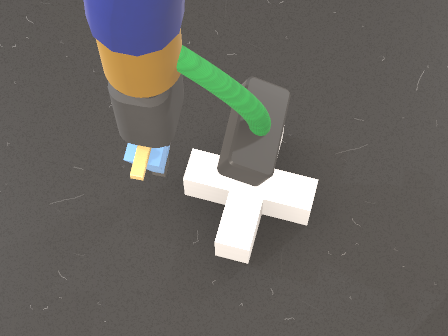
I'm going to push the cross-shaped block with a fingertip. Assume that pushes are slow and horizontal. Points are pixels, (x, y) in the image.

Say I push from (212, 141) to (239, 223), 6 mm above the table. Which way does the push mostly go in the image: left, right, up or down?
down

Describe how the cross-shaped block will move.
It slides, and turns counterclockwise by about 45° (seen from above).
